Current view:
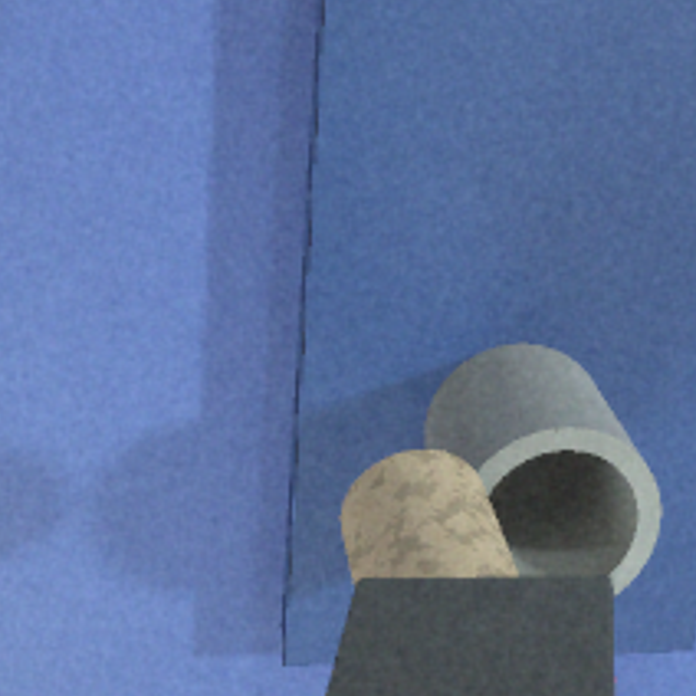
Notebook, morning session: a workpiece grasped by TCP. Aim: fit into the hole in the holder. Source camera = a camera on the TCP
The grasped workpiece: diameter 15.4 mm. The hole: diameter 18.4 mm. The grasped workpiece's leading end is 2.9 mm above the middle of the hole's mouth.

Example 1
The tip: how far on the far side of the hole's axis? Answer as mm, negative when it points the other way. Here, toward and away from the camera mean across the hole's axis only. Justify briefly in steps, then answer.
Tip at x=412, y=504, hole at x=559, y=525
Gap along the axis ≈ 2.9 mm
Pushed straight in, it lands at x=409, y=491
Its miss has a component of 84.4 px towards the camera
Scale that way ≈ 8.04 px/mm
Offset = 84.4 / 8.04 = 10.5 mm
Final answer: -10.5
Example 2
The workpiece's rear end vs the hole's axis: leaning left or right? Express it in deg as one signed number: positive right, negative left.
1
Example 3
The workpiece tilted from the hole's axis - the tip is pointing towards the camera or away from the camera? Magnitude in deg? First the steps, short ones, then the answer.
Tip at x=412, y=504
10 mm back along its center line: x=430, y=562
If it were straight, that would be at x=423, y=551
The difference has a component of 14.0 px away from the camera
At about 8.87 px/mm, that's 14.0 / 8.87 = 1.6 mm
Its rear end leans asin(1.6 / 10) = 9° that way, so its tip points towards the camera
Final answer: towards, 9°
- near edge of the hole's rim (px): x=536, y=456
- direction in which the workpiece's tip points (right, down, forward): [-0.29, -0.42, 0.86]
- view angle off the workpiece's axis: 37°
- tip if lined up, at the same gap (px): x=565, y=538
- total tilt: 9°
